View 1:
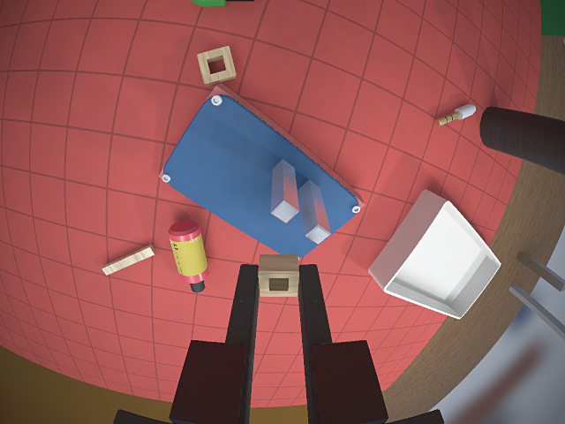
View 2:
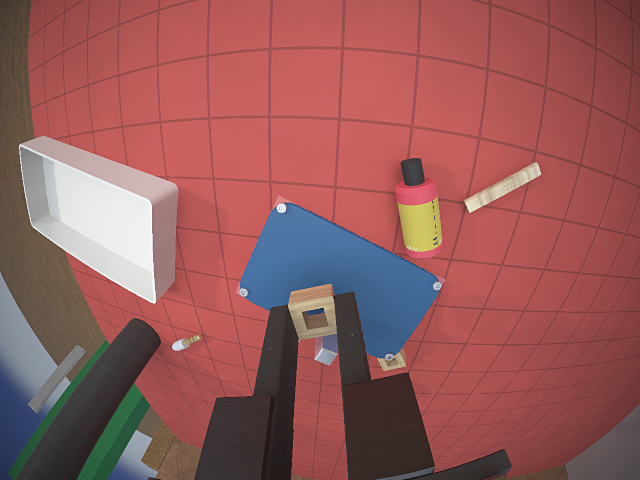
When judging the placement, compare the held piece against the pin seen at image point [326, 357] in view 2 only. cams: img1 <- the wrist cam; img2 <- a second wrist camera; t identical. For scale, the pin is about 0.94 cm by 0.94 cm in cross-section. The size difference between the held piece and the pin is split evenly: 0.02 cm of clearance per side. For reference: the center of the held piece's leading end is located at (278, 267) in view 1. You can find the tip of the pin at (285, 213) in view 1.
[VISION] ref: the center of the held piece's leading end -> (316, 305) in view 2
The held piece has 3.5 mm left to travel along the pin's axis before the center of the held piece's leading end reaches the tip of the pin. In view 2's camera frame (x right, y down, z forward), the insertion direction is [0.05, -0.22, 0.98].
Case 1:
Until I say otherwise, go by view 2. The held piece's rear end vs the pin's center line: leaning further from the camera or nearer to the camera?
Further
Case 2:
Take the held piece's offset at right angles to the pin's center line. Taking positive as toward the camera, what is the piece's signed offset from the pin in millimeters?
+33.1 mm
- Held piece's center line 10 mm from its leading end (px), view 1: (278, 281)
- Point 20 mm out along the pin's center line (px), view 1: (285, 243)
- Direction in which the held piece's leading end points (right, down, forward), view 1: [0.00, -0.53, 0.85]
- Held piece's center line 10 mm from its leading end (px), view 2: (315, 316)
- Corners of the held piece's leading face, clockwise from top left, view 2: (290, 291), (331, 283), (340, 318), (301, 325)
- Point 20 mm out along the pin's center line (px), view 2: (325, 382)
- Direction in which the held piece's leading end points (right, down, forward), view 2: [0.03, -0.28, 0.96]
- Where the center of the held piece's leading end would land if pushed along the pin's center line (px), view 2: (316, 302)
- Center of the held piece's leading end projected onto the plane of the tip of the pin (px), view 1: (278, 263)
